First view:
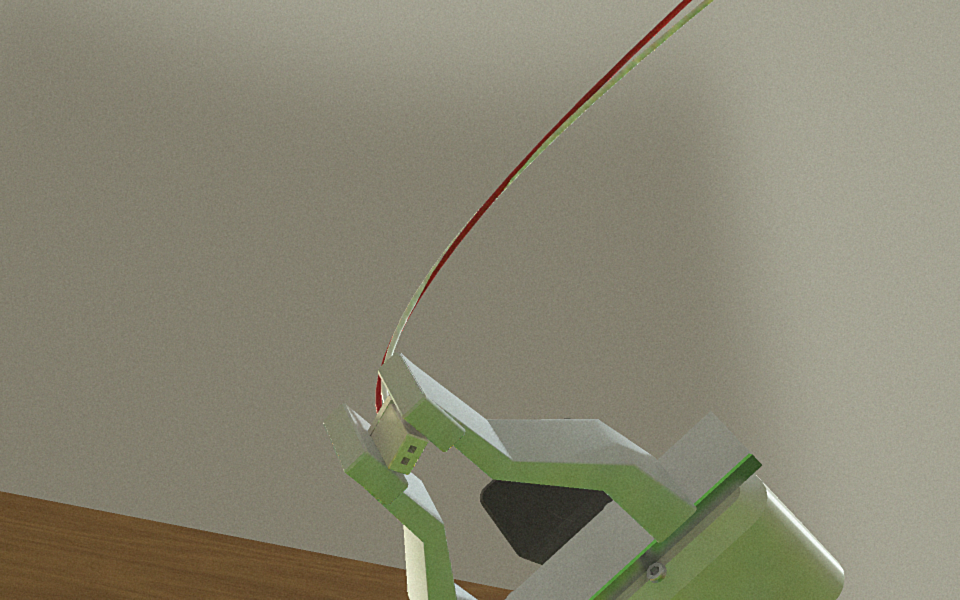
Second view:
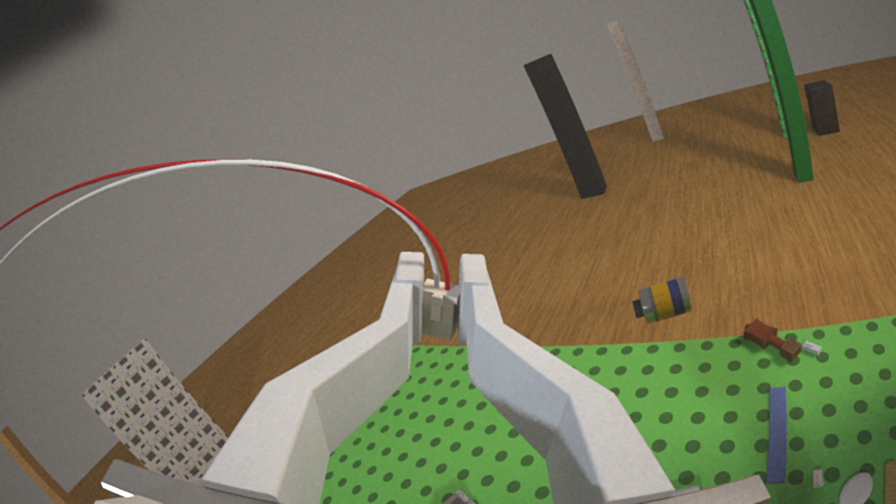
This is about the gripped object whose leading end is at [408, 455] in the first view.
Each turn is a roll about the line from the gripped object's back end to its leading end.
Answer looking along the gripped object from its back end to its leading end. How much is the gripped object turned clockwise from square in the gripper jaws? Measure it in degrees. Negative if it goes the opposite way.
18
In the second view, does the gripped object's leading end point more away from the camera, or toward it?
away
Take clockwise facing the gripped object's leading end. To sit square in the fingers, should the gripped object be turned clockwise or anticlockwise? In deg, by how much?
18° clockwise
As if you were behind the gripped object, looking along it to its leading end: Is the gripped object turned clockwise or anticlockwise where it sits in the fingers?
clockwise
